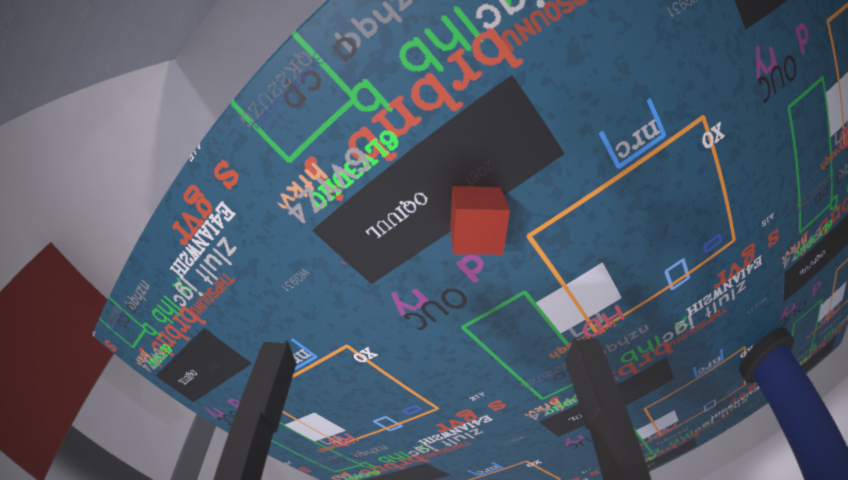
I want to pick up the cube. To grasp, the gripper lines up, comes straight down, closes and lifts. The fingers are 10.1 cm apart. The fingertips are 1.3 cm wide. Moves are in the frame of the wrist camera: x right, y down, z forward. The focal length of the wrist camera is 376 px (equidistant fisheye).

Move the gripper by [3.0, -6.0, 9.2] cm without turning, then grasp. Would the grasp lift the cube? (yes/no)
yes

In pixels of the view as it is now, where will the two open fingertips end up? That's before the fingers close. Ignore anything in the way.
[393, 207] and [560, 206]

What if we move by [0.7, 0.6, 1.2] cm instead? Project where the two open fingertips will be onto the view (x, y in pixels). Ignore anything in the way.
[321, 359] and [573, 354]

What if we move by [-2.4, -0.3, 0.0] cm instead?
[236, 339] and [507, 344]
